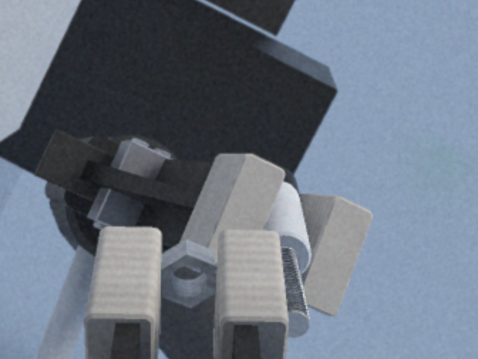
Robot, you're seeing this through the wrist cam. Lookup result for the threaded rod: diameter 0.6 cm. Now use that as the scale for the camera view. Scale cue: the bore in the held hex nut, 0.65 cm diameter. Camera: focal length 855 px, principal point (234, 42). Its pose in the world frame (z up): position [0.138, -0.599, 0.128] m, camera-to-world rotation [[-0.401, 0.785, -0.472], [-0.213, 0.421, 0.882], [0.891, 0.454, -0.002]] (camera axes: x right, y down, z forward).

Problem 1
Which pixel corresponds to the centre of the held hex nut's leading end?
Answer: (187, 264)

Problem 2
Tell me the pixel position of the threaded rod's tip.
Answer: (294, 325)

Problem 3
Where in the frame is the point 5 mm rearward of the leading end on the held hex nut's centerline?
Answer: (188, 281)

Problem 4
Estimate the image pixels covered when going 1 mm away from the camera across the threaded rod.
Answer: 4.6

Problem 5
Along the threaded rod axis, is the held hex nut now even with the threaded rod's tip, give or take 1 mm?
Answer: yes

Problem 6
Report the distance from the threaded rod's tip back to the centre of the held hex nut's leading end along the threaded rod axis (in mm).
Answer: 0.4

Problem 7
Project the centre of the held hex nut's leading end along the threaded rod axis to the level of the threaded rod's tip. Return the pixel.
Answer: (187, 263)

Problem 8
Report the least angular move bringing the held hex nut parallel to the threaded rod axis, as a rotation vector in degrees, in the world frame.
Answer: [3, 2, -1]

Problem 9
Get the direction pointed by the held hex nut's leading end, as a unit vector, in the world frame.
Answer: [-0.67, 0.71, -0.22]

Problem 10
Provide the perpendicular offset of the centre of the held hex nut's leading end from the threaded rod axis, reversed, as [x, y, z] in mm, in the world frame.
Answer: [-0.1, 5.0, 23.1]

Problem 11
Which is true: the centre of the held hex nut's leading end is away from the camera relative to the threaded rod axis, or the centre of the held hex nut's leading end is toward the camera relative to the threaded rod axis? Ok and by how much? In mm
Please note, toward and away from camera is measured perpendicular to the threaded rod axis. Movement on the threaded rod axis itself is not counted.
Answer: 14.4 mm toward

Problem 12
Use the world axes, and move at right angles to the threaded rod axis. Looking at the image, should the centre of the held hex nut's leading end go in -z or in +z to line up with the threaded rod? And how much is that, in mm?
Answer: 23.1 mm +z

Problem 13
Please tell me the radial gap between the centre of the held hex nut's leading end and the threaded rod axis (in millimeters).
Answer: 23.7
